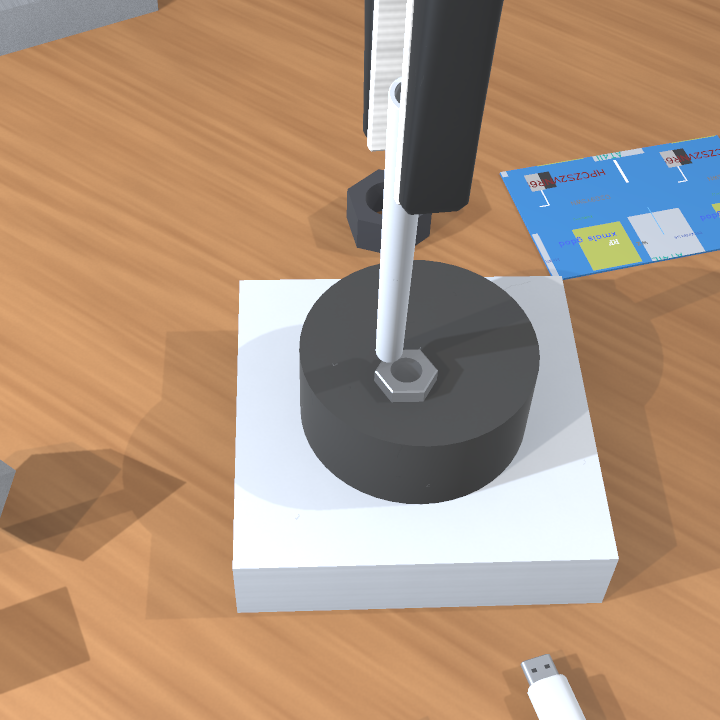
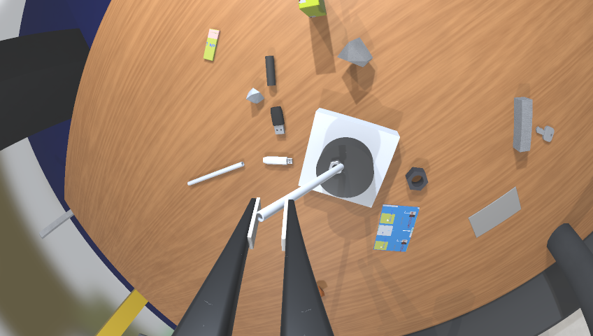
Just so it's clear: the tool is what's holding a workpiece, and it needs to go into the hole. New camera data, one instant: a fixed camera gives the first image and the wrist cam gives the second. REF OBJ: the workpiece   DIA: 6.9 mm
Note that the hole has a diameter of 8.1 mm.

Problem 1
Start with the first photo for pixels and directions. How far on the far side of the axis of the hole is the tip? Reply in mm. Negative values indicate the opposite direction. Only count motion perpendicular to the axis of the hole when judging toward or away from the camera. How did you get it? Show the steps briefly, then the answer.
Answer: The first photo: tip at [389, 349], hole at [406, 370]
The second photo: tip at [340, 166], hole at [335, 167]
Let g be the gap along the axis, d the offset away from the first photo's camera, and s the offset to the right in the first photo
s ≈ -4.8 mm
In the first photo it looks 4.7 mm out along the axis: 0.62 g + 0.78 d + 0.01 s = 4.7
In the second photo it looks 4.7 mm across the axis (right is positive): 0.98 d - 0.17 s = 4.7
Solving: g = 2.7 mm, d = 4.0 mm
Final answer: +4.0
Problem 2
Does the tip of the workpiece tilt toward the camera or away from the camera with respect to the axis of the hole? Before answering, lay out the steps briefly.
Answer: If it were straight, the workpiece would be seen about 39° from end-on
It's seen about 19° from end-on
Its rear end leans 39 - 19 = 20° toward the camera, so its tip points away from the camera
Final answer: Away
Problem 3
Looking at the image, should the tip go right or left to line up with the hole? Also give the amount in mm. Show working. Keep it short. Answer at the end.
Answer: Tip at [389, 349], hole at [406, 370]
Gap along the axis ≈ 2.7 mm
Pushed straight in, it lands at [388, 356]
Its miss has a component of 18.7 px left
Scale that way ≈ 3.92 px/mm
Offset = 18.7 / 3.92 = 4.8 mm
Final answer: Right, 4.8 mm
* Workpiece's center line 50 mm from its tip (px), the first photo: [395, 274]
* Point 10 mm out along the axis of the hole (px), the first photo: [408, 345]
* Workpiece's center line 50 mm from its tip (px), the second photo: [317, 181]
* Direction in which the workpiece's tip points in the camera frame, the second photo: [0.55, -0.25, 0.80]
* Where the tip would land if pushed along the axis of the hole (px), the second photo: [341, 165]
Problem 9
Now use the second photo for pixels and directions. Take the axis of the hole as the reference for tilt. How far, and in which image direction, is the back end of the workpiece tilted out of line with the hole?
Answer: 20° to the left
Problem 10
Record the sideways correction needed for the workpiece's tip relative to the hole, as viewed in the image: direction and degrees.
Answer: Left, 20°
